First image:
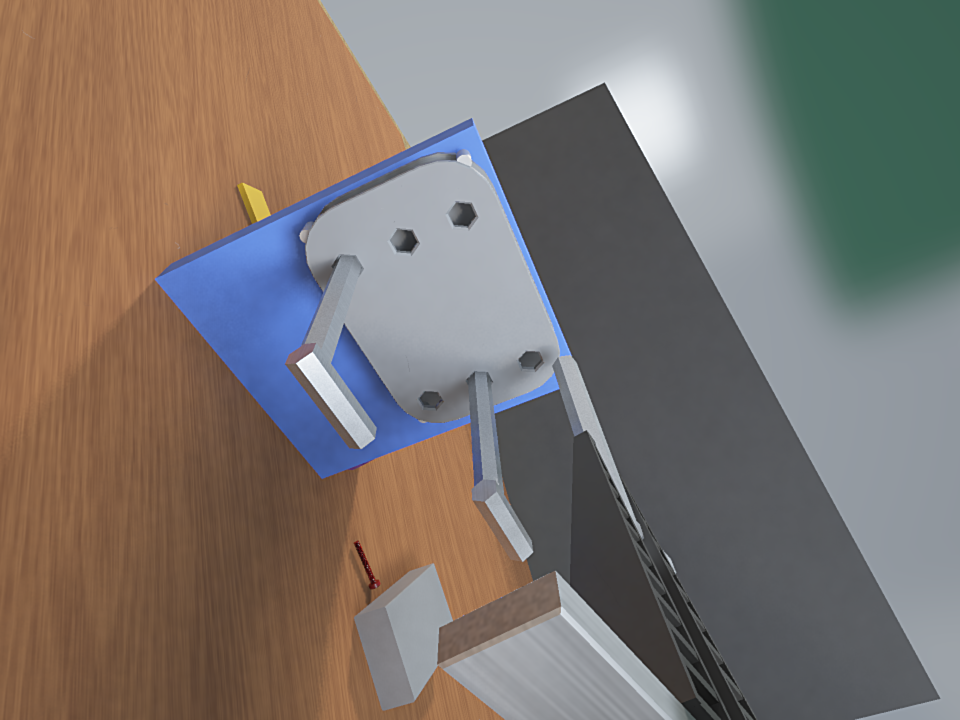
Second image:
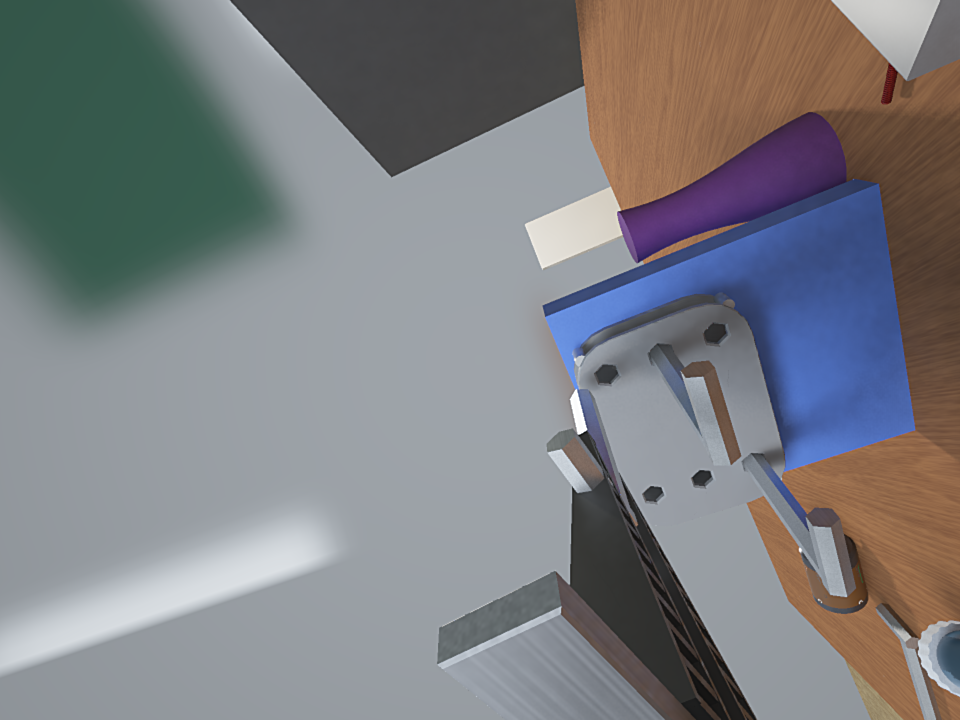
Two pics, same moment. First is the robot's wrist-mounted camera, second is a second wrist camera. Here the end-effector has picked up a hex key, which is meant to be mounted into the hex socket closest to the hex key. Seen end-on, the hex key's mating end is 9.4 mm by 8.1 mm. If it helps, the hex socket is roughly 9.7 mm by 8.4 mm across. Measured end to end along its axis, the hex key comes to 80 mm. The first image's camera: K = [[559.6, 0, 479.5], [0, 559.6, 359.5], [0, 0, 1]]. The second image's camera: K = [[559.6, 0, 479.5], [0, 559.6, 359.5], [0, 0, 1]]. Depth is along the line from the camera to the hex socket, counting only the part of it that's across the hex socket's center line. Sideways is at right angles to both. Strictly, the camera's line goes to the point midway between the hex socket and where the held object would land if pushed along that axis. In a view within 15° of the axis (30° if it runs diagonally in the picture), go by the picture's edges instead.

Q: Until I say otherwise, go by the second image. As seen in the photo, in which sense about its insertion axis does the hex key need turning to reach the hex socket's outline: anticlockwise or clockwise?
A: clockwise

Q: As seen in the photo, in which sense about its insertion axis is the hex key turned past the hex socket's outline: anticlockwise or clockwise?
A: anticlockwise

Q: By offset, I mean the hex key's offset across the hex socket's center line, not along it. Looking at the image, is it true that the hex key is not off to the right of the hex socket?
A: Yes

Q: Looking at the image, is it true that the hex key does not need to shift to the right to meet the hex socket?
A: No

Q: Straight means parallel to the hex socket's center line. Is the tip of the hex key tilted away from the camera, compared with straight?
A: Yes

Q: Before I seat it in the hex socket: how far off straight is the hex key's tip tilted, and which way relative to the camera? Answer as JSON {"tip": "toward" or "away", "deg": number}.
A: {"tip": "away", "deg": 4.7}
